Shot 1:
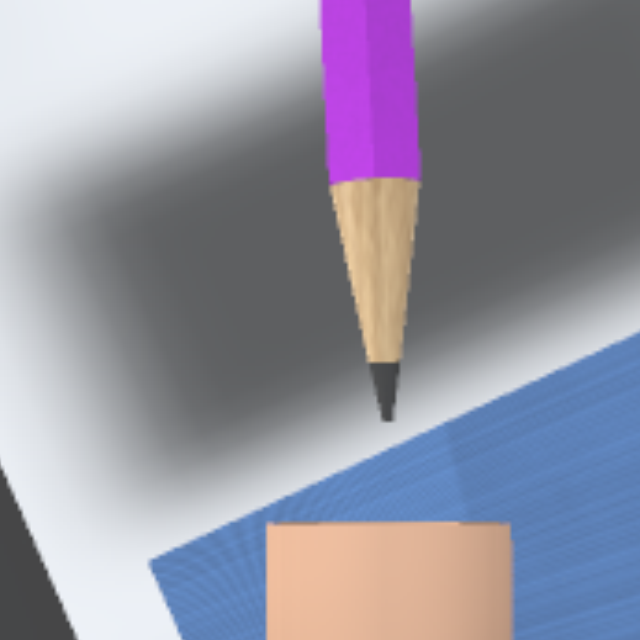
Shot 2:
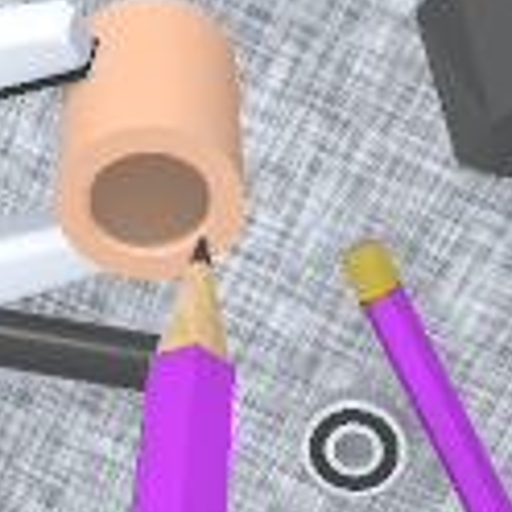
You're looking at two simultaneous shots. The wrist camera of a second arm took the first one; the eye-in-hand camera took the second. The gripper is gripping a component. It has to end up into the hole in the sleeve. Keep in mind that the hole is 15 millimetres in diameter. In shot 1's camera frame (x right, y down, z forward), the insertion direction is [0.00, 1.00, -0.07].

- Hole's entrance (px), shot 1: (389, 523)
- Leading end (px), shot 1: (387, 421)
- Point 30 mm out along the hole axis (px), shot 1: (389, 220)
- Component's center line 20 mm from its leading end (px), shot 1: (377, 228)
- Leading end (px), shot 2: (202, 240)
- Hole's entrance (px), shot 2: (149, 205)
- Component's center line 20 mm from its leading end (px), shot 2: (192, 351)
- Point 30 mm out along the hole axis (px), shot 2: (149, 372)
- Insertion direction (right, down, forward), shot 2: [-0.01, -0.74, 0.67]
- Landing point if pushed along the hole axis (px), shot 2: (200, 187)
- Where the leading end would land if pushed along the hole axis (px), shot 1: (387, 522)

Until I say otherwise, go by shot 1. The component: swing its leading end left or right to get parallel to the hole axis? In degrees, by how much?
3 deg left

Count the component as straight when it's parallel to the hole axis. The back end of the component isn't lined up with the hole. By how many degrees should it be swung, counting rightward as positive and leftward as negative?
+3°

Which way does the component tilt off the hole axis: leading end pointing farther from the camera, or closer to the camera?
Farther

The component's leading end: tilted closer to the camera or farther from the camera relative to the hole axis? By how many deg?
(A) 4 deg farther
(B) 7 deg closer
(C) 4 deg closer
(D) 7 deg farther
A

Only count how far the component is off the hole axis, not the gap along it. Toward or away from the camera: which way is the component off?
Away from the camera

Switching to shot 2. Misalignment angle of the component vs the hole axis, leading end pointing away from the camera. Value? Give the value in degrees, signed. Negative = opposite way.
1
